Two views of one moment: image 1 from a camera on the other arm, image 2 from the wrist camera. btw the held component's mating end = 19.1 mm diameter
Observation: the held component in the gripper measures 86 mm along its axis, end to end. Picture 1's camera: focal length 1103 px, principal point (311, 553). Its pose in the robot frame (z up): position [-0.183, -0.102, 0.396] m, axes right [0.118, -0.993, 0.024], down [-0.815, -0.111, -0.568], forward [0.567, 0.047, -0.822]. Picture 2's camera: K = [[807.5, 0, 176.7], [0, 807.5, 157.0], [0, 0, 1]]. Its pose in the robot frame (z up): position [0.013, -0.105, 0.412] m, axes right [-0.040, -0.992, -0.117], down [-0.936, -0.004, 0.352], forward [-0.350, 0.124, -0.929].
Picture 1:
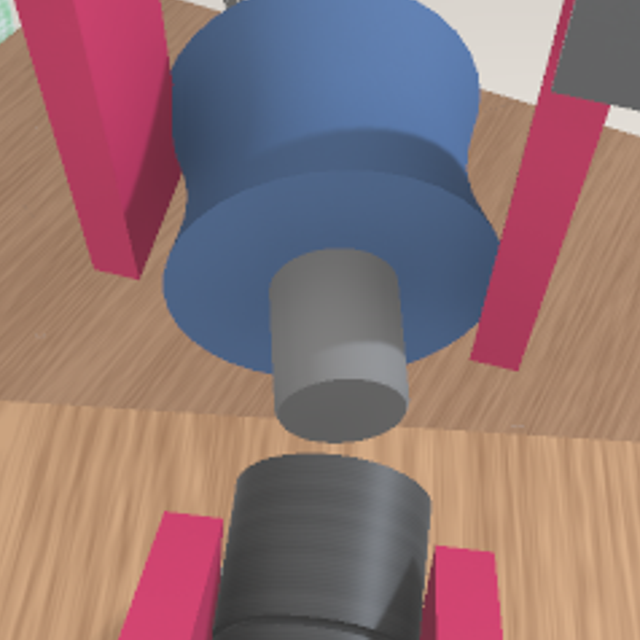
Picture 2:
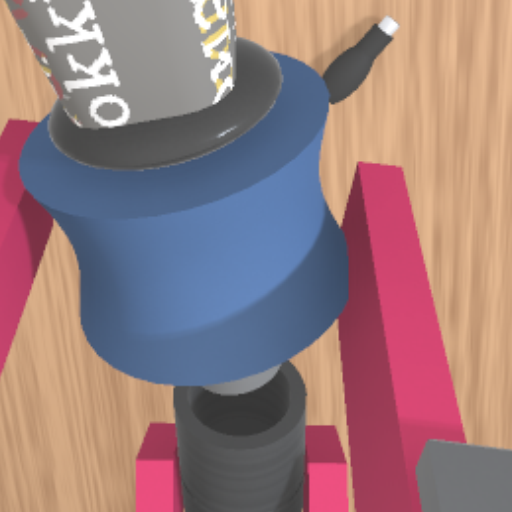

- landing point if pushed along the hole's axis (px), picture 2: (238, 400)
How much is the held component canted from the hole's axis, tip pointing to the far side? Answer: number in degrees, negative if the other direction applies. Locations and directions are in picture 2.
-1
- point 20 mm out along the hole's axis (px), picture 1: (348, 374)
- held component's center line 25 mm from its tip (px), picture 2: (209, 259)
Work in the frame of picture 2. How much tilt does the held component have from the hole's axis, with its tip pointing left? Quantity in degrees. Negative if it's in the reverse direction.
-10
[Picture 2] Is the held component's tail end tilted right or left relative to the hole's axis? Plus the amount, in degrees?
10 degrees left
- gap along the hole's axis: 12.5 mm
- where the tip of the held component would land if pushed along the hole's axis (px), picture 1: (332, 492)
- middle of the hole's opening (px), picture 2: (239, 392)
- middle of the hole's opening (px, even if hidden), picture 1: (333, 498)
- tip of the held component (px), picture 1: (342, 412)
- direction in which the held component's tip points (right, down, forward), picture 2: [0.23, 0.83, 0.51]
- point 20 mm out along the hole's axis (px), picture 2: (236, 322)
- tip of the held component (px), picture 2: (236, 357)
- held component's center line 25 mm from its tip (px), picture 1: (332, 266)
